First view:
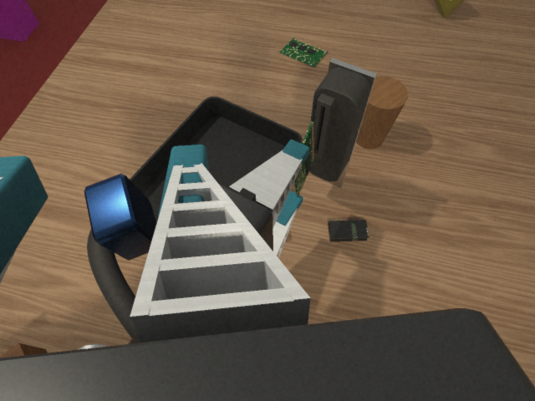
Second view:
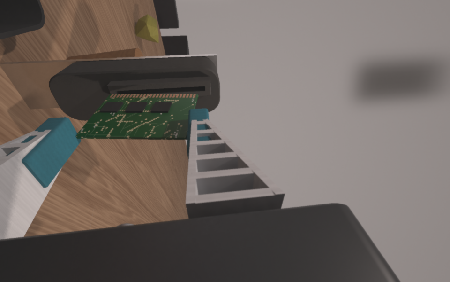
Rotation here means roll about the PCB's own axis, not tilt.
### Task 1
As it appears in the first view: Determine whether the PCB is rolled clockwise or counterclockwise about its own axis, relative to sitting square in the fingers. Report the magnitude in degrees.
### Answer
counterclockwise, 3 deg
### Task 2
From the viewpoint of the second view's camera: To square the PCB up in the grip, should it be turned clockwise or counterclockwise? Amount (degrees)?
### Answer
clockwise, 3 deg
